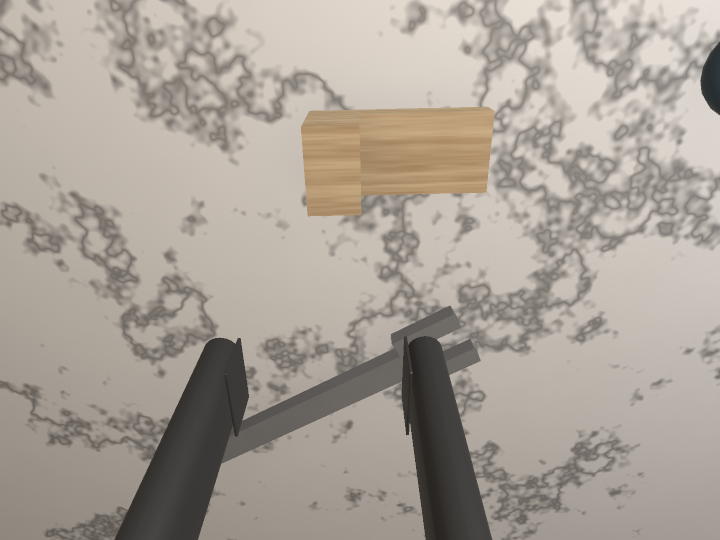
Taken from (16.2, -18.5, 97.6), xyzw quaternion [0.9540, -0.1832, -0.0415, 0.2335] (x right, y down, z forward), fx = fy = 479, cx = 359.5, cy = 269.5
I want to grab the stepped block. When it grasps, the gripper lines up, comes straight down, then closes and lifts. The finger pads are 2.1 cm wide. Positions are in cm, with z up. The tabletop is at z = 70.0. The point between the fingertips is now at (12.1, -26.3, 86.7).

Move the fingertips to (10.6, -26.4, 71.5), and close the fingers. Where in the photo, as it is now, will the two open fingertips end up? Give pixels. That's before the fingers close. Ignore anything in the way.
(278, 206) and (356, 206)

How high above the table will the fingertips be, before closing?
1.5 cm

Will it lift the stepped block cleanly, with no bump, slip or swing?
No

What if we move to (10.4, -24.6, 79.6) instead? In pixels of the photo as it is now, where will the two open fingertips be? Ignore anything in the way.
(223, 238) and (334, 237)

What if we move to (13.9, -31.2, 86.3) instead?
(364, 453) and (500, 452)

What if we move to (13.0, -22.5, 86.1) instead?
(212, 235) and (386, 234)

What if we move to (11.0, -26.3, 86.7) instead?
(212, 378) and (368, 377)

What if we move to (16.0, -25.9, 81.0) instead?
(364, 230) and (485, 229)

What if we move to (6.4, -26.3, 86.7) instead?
(79, 423) and (226, 422)

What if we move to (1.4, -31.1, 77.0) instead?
(147, 377) and (230, 376)

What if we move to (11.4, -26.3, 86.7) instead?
(224, 374) and (380, 373)
